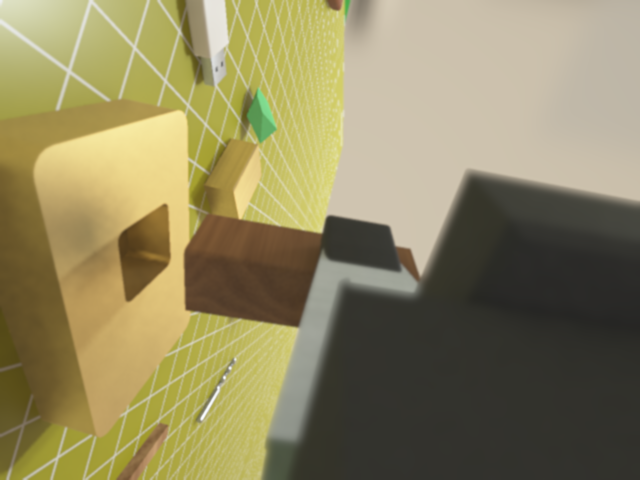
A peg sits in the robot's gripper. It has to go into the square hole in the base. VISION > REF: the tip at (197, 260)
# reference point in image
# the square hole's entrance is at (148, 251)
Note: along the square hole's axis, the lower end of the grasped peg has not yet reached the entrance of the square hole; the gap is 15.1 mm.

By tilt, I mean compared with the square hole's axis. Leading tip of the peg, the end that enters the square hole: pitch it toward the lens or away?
Away

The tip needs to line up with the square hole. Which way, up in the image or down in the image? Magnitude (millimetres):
Down, 1 mm

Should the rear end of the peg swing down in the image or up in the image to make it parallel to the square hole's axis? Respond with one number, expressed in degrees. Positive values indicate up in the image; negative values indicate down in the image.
-5

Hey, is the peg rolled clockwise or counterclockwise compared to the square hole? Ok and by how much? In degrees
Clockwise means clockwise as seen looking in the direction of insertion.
Counterclockwise, 2 degrees
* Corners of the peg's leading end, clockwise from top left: (209, 211), (208, 267), (185, 313), (183, 250)
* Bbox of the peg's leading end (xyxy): [183, 211, 209, 313]
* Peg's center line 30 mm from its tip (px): (302, 277)
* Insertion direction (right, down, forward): [-0.97, -0.23, 0.08]
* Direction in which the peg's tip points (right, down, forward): [-0.98, -0.17, -0.07]
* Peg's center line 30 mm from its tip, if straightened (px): (300, 286)
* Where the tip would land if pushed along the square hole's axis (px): (147, 248)
